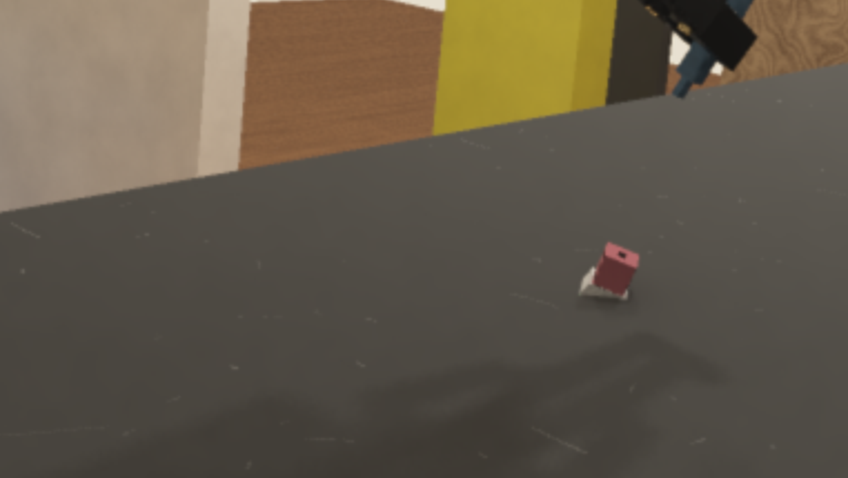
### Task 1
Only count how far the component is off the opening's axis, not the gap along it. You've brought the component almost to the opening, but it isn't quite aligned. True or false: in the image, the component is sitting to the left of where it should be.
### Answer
True
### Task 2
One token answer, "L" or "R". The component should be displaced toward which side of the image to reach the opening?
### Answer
R
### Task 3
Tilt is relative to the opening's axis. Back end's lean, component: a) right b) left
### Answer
a
